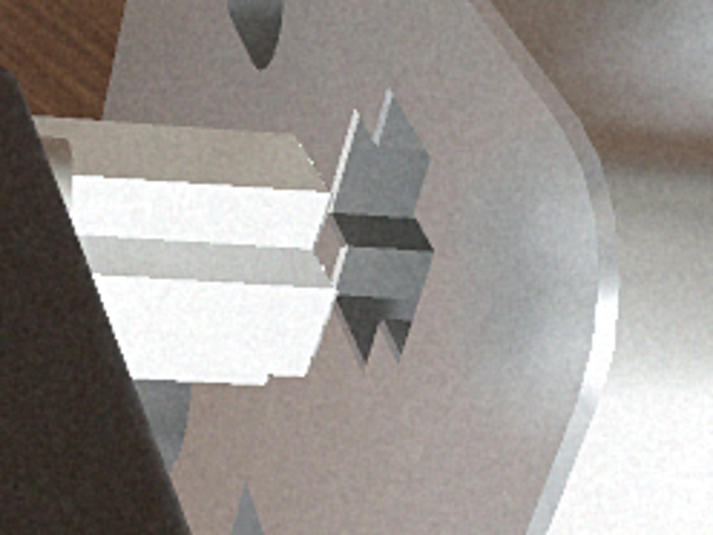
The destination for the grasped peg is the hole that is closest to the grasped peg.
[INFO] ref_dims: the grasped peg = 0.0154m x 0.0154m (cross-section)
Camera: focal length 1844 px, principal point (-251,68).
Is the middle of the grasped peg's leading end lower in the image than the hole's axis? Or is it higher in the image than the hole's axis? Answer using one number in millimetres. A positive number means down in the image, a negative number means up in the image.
2
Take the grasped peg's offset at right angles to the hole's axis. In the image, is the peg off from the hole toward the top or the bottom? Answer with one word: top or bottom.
bottom
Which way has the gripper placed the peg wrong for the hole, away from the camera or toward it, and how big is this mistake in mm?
Toward the camera, 4 mm.
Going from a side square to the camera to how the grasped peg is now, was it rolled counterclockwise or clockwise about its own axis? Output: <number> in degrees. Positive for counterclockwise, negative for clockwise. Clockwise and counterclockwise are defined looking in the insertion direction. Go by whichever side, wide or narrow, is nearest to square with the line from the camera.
-35
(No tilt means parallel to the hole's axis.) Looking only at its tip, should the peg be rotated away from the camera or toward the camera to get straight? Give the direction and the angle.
Toward the camera, 6°
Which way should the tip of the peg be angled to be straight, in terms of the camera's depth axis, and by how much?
Toward the camera, 6°
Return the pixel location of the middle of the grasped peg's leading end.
(287,261)
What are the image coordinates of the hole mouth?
(375,231)
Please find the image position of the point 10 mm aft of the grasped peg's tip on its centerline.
(141,252)
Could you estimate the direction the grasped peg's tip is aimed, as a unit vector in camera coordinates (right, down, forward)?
[0.99, 0.07, 0.14]
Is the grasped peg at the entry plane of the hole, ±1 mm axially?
no
